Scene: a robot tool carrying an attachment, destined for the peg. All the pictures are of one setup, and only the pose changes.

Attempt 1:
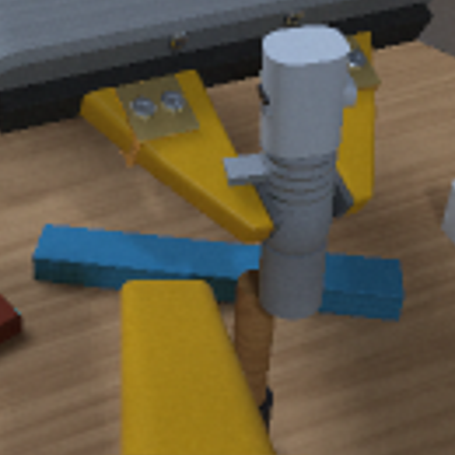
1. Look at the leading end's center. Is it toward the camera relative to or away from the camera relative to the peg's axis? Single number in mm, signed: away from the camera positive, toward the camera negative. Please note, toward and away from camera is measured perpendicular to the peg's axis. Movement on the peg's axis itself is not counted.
-7

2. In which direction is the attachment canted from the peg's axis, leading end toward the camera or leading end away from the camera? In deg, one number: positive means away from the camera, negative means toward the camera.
2

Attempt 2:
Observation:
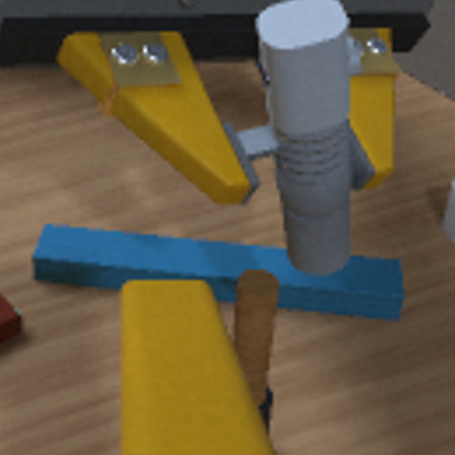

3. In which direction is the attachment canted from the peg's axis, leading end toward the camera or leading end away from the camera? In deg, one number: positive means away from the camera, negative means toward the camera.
13

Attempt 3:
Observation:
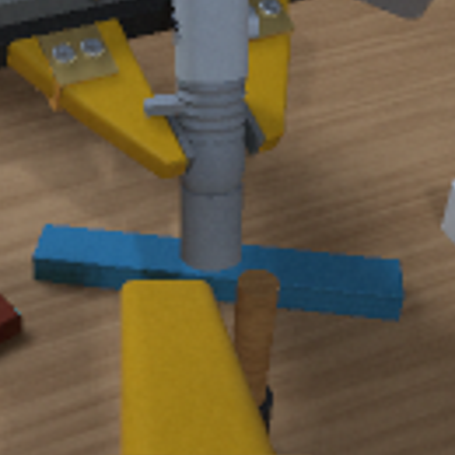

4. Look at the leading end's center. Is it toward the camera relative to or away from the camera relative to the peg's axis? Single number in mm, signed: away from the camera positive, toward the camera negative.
2

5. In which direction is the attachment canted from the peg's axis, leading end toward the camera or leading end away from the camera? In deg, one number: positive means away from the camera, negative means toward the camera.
-12

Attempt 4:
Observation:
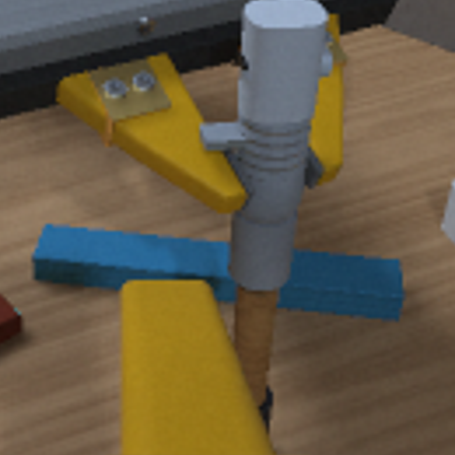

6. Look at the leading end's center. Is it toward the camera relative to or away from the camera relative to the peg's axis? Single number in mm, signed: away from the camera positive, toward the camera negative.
0

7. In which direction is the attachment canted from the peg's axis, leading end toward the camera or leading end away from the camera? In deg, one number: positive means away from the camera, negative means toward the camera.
0

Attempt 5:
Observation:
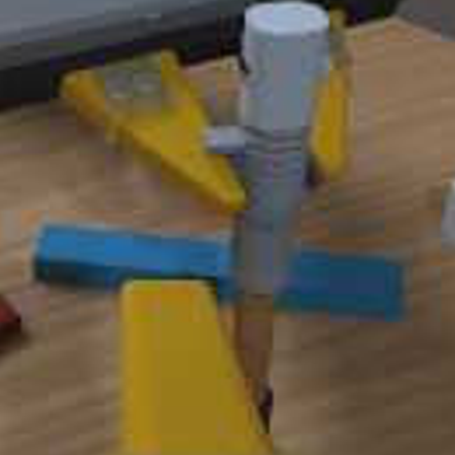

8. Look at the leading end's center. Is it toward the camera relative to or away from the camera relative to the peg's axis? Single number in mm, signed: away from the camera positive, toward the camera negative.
0

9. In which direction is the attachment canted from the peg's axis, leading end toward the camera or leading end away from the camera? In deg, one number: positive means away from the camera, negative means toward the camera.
0
